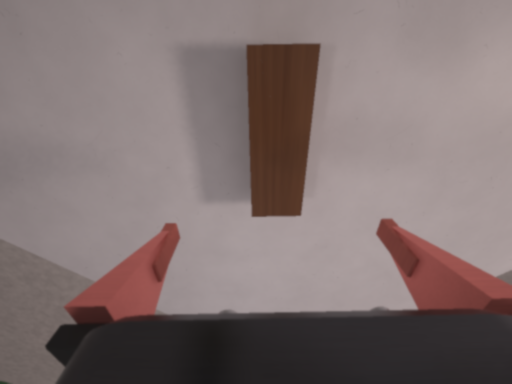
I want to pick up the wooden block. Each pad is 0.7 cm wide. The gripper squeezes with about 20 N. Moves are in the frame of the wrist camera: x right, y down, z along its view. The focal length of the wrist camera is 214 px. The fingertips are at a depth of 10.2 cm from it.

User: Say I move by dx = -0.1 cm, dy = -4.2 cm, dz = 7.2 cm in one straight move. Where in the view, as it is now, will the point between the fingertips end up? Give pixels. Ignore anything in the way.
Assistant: (268, 161)

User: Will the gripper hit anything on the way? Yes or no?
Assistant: No
